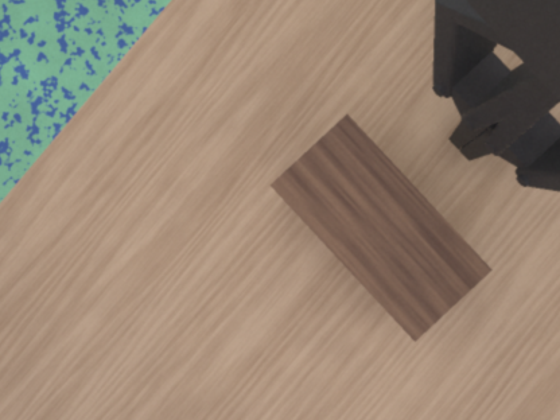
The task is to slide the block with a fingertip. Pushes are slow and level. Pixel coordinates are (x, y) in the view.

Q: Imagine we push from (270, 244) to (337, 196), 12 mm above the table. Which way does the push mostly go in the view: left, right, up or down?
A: right

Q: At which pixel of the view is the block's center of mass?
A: (376, 228)

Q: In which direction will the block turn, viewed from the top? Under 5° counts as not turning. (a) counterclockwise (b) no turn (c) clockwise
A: c
